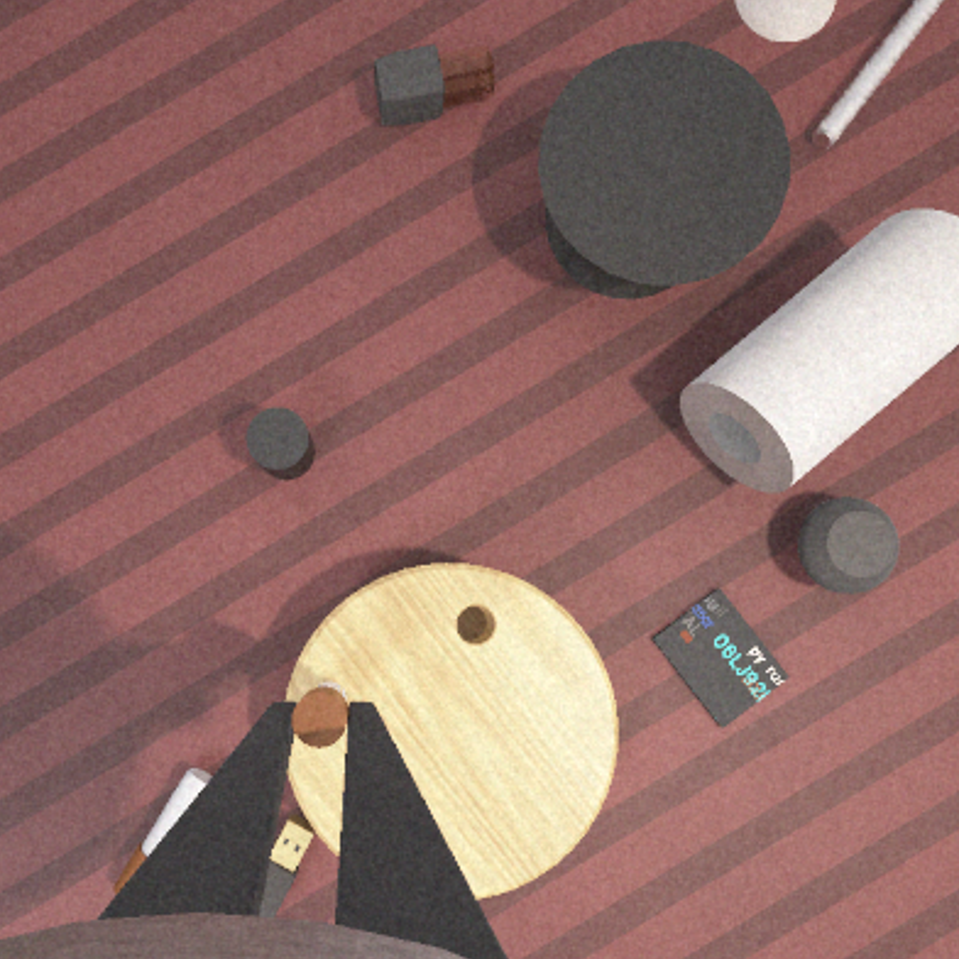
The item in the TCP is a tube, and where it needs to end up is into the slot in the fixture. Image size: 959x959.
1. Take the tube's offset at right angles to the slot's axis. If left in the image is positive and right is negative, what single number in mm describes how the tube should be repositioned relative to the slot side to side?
-38 mm
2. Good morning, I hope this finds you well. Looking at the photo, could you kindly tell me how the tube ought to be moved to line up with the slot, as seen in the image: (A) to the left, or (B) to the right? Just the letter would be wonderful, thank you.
B
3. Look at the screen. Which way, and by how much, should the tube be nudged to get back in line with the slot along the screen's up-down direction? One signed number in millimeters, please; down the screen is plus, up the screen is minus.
-19 mm
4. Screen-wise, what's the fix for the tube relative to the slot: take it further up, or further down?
Take it further up on the screen.
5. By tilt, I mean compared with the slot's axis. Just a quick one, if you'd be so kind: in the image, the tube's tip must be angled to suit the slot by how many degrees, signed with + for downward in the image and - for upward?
-2°
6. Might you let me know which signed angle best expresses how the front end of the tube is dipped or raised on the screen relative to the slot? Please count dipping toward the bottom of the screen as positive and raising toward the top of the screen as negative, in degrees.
+2°
